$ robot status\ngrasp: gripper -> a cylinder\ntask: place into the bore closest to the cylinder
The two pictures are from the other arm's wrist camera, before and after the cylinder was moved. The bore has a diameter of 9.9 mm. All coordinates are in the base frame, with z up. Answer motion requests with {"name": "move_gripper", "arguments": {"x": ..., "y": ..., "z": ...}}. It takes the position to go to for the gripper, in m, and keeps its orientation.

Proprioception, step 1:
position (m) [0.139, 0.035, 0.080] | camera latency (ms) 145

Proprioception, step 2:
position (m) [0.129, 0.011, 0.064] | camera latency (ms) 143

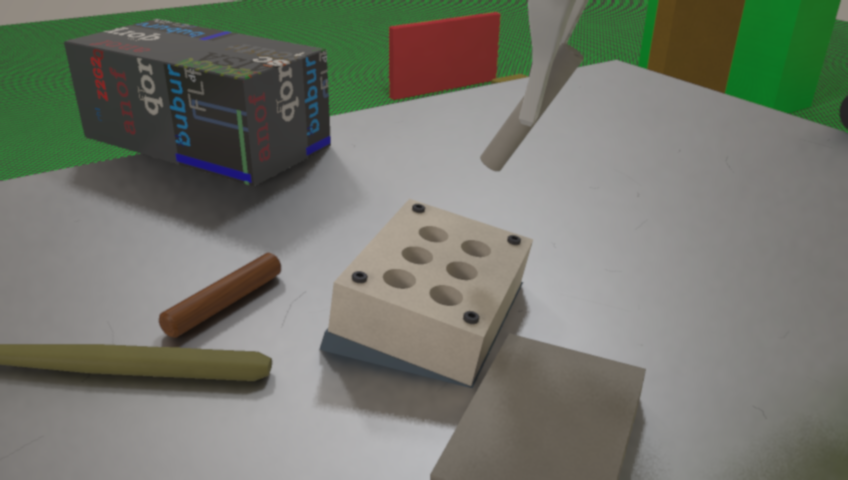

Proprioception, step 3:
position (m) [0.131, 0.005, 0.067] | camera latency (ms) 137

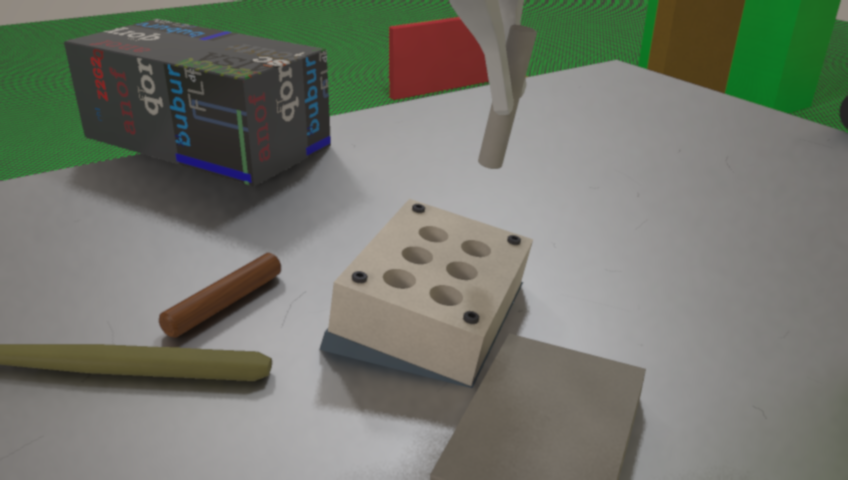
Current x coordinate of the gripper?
0.131 m
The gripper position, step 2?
[0.129, 0.011, 0.064]
